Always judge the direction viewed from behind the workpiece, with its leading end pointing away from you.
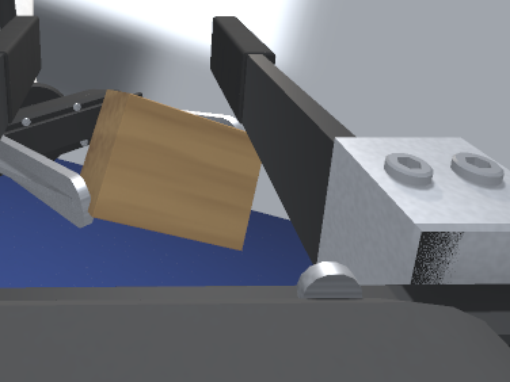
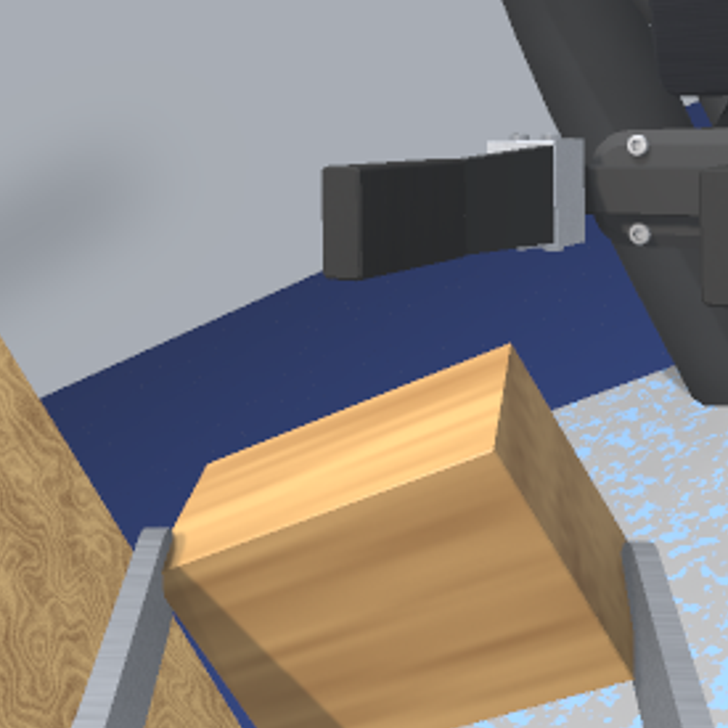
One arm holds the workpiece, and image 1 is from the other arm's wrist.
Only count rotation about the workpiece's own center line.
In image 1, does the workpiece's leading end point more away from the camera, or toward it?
toward
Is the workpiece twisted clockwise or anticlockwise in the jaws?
anticlockwise
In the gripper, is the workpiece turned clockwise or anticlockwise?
anticlockwise
